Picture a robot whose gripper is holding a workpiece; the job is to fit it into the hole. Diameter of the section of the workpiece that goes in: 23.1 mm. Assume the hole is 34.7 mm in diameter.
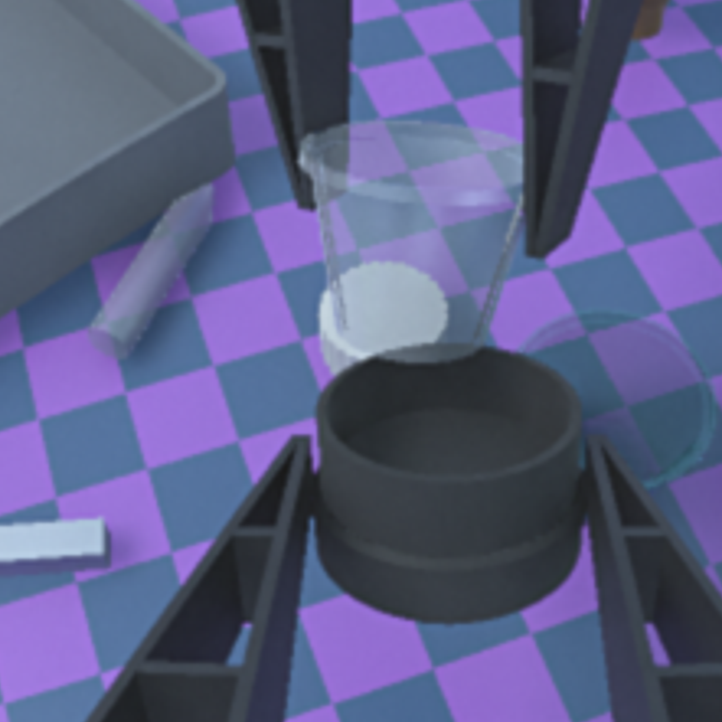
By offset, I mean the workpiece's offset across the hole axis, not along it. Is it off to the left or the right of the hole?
left
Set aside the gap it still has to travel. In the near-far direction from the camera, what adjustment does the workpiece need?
Move it nearer the camera.
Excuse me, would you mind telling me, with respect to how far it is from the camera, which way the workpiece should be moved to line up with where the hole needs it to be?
Nearer the camera
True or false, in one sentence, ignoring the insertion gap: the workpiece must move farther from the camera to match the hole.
False, it must not move farther from the camera.
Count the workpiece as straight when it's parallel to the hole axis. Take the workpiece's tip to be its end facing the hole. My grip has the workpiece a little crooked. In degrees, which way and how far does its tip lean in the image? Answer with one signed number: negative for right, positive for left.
5°
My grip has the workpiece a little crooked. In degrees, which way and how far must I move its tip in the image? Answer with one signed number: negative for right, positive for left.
-5°
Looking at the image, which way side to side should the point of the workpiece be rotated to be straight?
Right
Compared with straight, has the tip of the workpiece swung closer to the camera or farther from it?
closer
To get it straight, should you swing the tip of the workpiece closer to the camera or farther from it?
farther
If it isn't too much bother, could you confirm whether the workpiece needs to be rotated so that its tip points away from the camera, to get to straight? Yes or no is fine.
Yes
